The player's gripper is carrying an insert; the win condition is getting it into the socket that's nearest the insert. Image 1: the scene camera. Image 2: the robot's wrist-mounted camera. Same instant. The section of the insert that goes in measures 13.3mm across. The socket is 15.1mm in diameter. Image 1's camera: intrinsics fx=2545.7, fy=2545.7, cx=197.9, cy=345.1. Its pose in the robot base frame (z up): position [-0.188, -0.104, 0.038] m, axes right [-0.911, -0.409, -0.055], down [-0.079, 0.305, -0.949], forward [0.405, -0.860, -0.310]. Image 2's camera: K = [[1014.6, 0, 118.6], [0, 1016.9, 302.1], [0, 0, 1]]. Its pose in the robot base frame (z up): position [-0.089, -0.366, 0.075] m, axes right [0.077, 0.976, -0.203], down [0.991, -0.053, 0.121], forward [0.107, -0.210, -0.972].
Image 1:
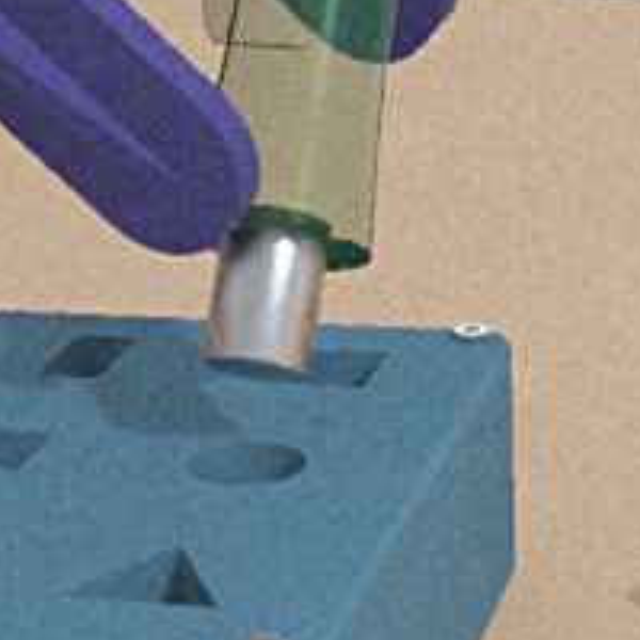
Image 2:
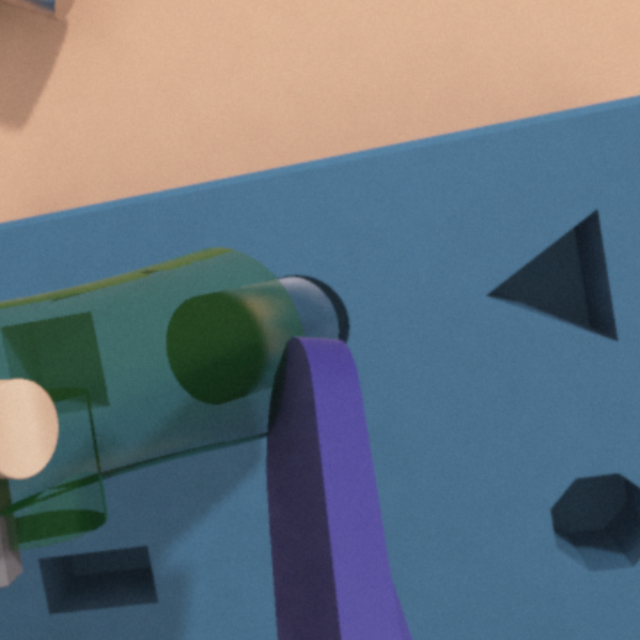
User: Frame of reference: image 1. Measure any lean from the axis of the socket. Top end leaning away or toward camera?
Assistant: away
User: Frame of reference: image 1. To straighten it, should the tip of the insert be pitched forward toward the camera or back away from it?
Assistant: The tip should be pitched back away from the camera.
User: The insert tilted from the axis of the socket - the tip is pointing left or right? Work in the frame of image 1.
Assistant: Left
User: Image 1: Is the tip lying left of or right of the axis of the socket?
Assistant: Right
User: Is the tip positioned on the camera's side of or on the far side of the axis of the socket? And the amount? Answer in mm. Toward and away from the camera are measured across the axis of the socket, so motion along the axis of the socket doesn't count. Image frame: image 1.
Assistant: 1.4 mm to the camera's side
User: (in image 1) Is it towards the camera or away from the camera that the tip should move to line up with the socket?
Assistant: Away
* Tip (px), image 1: [253, 369]
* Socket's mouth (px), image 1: [246, 463]
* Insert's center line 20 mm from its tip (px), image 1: [280, 212]
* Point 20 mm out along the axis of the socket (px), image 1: [238, 308]
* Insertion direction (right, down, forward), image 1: [0.06, 0.95, 0.31]
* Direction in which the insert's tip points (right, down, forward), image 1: [-0.17, 0.97, -0.20]
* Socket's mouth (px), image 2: [296, 326]
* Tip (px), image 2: [297, 325]
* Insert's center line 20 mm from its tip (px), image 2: [202, 351]
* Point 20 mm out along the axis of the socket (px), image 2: [291, 349]
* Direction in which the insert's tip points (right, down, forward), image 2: [0.69, -0.14, 0.71]
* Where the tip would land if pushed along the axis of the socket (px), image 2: [300, 313]
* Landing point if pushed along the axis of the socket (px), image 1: [258, 466]
